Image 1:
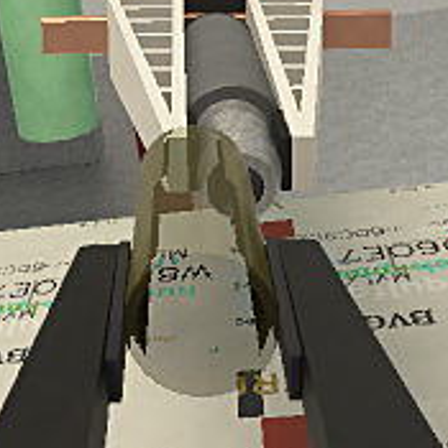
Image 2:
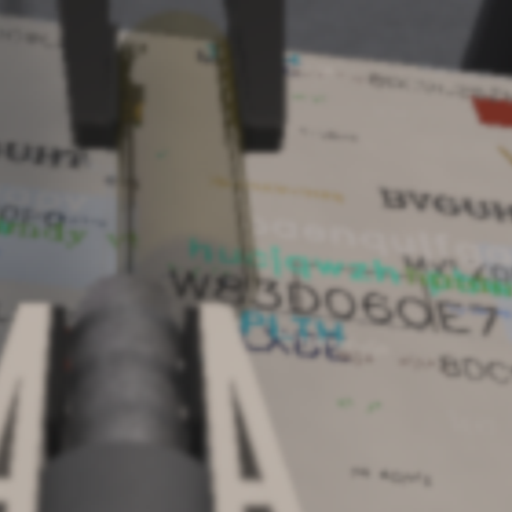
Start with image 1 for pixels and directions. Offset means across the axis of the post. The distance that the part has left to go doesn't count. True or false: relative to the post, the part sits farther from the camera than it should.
False

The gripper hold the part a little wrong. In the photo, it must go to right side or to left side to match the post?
Right side
